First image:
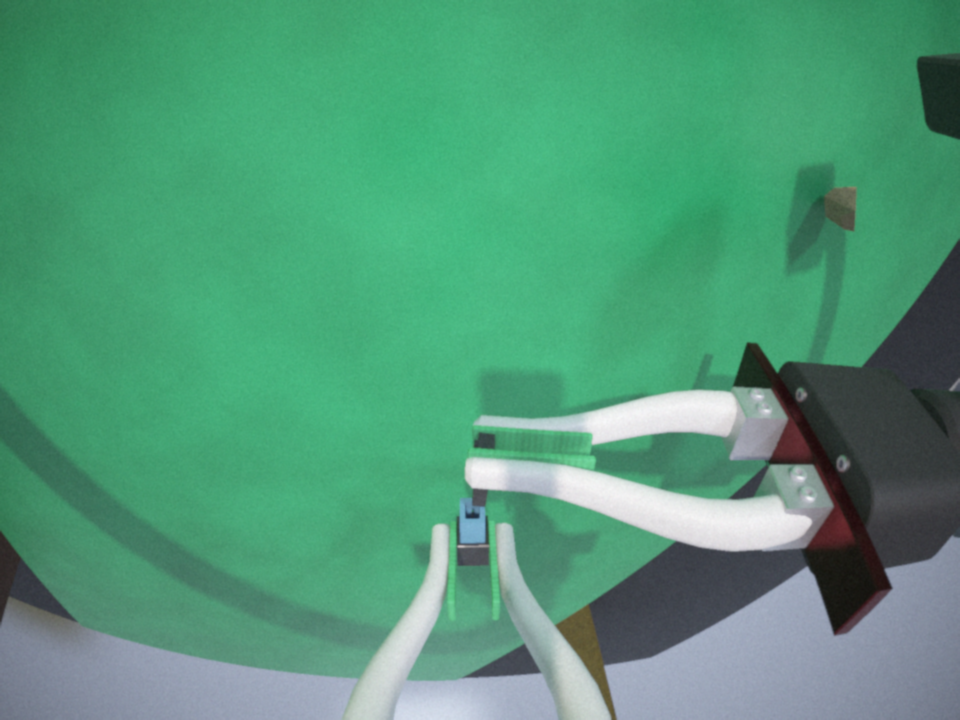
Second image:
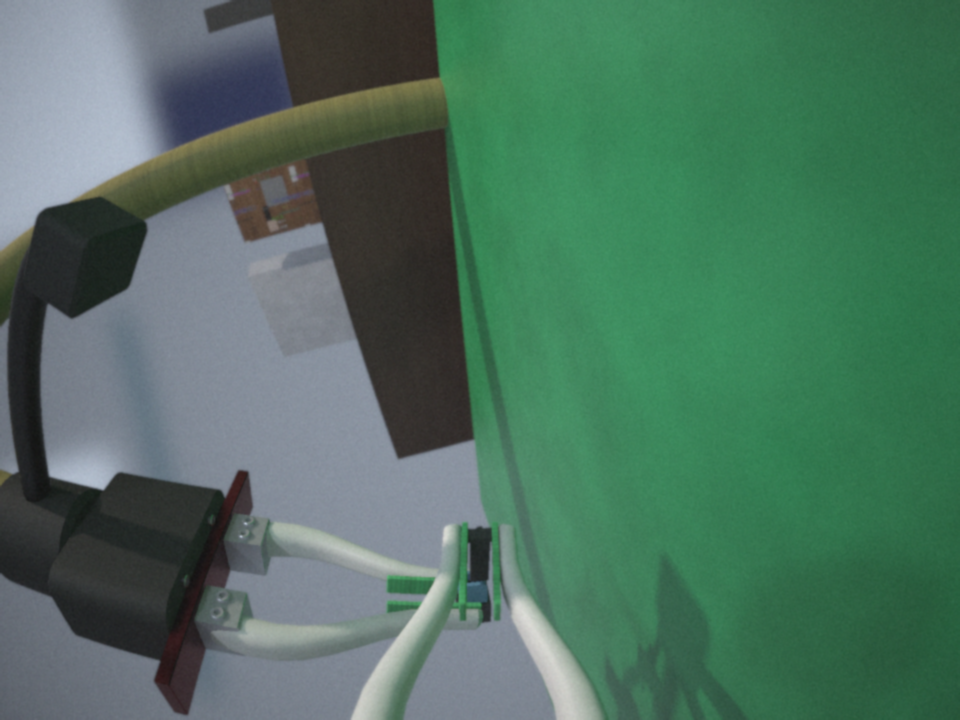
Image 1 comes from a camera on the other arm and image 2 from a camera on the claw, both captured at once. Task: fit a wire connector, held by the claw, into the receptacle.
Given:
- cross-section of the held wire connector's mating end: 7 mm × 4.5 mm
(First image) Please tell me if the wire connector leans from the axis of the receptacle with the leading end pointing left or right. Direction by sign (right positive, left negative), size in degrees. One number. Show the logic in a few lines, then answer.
Leading end at [478, 499]
20 mm back along its center line: [484, 456]
If it were straight, that would be at [478, 456]
The difference has a component of 5.9 px right
At about 3.32 px/mm, that's 5.9 / 3.32 = 1.8 mm
Its tail end leans asin(1.8 / 20) = 5° that way, so its leading end points left
Final answer: -5

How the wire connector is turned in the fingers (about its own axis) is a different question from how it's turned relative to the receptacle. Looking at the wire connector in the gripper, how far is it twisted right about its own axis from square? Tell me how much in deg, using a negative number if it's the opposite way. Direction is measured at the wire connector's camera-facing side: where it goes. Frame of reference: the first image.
+5

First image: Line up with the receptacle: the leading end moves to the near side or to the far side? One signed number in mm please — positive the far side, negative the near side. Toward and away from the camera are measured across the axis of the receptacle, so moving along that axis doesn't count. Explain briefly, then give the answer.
The first image: leading end at [478, 499], receptacle at [472, 510]
The second image: leading end at [479, 576], receptacle at [472, 577]
Let g be the gap along the axis, d the offset away from the first image's camera, and s the offset to the right in the first image
s ≈ 2.2 mm
In the first image it looks 3.6 mm out along the axis: 0.63 g + 0.77 d - 0.01 s = 3.6
In the second image it looks 2.6 mm across the axis (right is positive): 0.99 d + 0.1 s = 2.6
Solving: g = 2.8 mm, d = 2.4 mm
Final answer: -2.4
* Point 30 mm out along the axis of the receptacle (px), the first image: [471, 444]
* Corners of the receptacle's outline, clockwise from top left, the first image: [464, 501], [479, 501], [480, 518], [464, 519]
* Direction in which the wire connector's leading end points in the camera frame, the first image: [-0.09, 0.84, 0.53]
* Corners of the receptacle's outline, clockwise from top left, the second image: [461, 573], [480, 572], [482, 581], [463, 583]
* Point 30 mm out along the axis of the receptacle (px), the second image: [471, 522]
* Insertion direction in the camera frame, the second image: [0.00, 0.92, 0.39]
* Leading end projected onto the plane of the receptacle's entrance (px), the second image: [479, 581]
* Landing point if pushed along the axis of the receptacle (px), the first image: [478, 504]
